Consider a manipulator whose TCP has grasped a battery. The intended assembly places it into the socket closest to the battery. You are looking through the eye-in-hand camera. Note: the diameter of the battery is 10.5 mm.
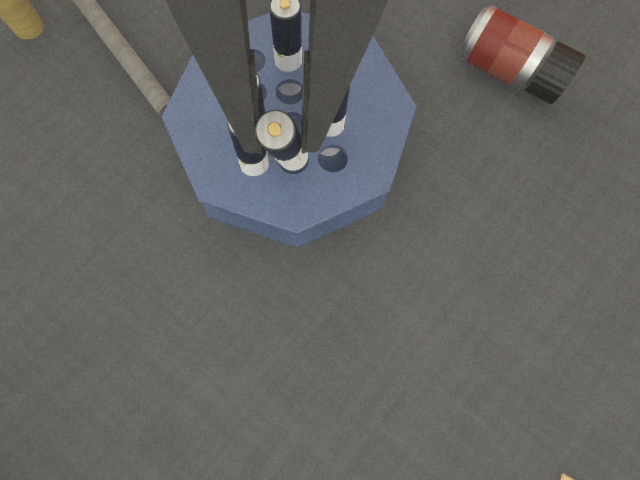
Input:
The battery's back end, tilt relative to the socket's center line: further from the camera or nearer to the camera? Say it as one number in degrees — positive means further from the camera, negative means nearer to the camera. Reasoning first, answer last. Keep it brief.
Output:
If it were straight, the battery would be seen about 27° from end-on
It's seen about 10° from end-on
Its back end leans 27 - 10 = 17° nearer to the camera, so its tip points further from the camera
Final answer: -17
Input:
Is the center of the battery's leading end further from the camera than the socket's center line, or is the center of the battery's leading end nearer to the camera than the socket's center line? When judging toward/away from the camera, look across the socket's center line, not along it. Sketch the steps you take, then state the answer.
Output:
Tip at (293, 155), socket at (293, 160)
Gap along the axis ≈ 6.7 mm
Pushed straight in, it lands at (293, 163)
Its miss has a component of 3.7 px nearer to the camera
Scale that way ≈ 2.54 px/mm
Offset = 3.7 / 2.54 = 1.5 mm
Final answer: nearer
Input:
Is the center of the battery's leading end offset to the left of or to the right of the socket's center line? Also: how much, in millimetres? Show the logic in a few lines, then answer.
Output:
Tip at (293, 155), socket at (293, 160)
Gap along the axis ≈ 6.7 mm
Pushed straight in, it lands at (293, 163)
Its miss has a component of 0.3 px to the left
Scale that way ≈ 2.79 px/mm
Offset = 0.3 / 2.79 = 0.1 mm
Final answer: left, 0.1 mm
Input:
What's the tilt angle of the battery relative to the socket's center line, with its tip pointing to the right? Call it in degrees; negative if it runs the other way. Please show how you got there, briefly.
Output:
Tip at (293, 155)
30 mm back along its center line: (282, 139)
If it were straight, that would be at (290, 107)
The difference has a component of 10.0 px to the left
At about 3.54 px/mm, that's 10.0 / 3.54 = 2.8 mm
Its back end leans asin(2.8 / 30) = 5° that way, so its tip points to the right
Final answer: 5
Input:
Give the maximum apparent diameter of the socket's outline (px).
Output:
30 px
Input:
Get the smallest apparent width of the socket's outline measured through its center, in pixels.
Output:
28 px
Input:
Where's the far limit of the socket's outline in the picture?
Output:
(292, 146)
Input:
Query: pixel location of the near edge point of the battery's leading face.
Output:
(294, 170)
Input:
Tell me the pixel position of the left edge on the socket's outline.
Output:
(278, 160)
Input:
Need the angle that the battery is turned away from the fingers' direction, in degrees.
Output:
27°
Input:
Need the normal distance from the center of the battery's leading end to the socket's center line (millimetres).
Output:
1.5 mm
